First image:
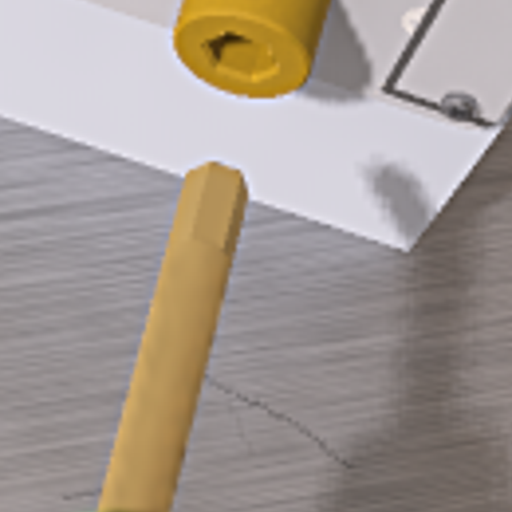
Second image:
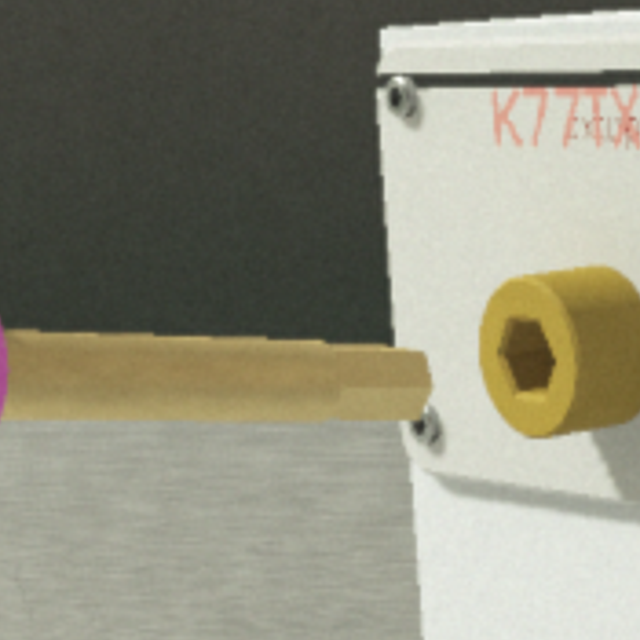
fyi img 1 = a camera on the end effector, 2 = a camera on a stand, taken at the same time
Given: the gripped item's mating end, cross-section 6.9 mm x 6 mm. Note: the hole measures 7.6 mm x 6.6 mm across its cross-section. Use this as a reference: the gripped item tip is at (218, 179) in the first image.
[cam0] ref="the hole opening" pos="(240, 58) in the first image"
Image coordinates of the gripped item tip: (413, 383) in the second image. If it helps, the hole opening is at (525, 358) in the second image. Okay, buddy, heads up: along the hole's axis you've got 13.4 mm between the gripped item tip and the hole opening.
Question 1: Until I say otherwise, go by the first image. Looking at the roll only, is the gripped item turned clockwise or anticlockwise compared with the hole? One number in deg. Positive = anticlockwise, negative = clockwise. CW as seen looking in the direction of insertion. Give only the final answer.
-3
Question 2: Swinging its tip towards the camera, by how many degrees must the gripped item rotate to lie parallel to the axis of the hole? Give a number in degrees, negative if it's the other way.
+9
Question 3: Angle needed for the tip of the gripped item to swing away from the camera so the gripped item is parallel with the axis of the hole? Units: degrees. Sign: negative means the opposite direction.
-9
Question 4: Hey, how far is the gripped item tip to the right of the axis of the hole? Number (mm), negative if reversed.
+1
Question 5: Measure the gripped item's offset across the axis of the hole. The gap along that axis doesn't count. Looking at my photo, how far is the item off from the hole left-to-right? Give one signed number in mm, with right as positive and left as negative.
+1 mm
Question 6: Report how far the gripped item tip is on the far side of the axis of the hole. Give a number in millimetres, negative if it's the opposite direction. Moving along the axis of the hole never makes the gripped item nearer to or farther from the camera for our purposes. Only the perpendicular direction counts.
0
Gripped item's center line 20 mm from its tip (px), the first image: (176, 345)
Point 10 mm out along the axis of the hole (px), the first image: (215, 144)
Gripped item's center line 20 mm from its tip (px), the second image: (216, 379)
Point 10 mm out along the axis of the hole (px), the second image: (435, 373)
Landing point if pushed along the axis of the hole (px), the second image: (535, 363)
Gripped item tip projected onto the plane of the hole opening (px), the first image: (252, 64)
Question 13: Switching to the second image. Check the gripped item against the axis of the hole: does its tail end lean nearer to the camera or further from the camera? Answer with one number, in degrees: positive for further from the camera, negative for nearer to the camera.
-2
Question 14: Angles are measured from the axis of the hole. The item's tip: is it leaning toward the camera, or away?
away
